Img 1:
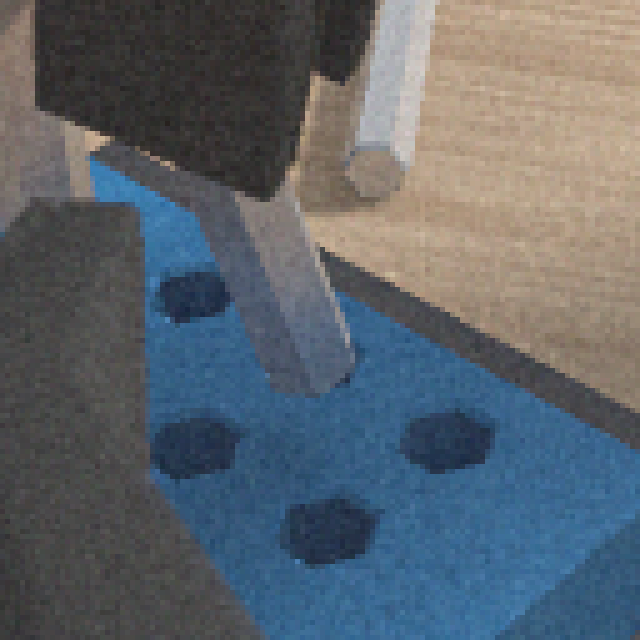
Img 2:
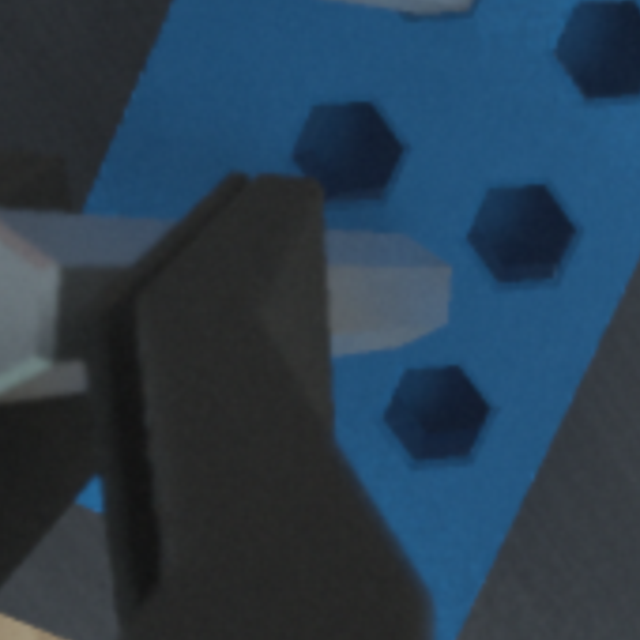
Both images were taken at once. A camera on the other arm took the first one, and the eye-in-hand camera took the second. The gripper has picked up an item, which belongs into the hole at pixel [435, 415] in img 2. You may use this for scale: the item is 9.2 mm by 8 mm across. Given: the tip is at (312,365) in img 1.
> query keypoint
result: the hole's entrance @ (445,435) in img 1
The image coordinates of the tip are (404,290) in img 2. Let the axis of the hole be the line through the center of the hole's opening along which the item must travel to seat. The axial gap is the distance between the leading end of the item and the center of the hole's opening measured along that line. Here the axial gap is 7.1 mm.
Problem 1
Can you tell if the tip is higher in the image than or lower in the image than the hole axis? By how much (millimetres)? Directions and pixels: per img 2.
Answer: higher, 12.2 mm

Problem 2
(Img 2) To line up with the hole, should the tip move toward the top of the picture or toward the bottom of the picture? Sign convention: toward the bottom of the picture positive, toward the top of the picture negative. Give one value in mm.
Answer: 12.2

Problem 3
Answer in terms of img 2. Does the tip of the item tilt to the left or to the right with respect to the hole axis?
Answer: right

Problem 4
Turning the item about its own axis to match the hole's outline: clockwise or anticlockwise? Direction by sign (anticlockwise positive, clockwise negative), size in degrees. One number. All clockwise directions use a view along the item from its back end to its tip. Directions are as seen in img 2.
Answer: -22

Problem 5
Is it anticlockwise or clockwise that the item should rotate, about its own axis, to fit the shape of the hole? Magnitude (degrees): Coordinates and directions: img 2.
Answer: clockwise, 22°

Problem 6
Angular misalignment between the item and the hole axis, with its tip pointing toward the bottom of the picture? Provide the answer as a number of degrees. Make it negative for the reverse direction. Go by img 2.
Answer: 8

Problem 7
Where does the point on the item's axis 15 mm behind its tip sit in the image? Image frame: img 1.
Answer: (267,254)

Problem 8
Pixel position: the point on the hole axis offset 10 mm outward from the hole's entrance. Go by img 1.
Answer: (442,351)

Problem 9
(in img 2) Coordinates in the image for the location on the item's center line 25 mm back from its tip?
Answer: (272,295)

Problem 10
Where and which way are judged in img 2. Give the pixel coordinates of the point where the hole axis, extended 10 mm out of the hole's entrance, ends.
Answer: (423,443)

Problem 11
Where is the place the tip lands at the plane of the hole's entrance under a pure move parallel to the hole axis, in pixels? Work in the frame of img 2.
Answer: (414,278)

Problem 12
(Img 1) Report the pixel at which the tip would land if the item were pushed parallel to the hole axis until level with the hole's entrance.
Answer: (317,425)
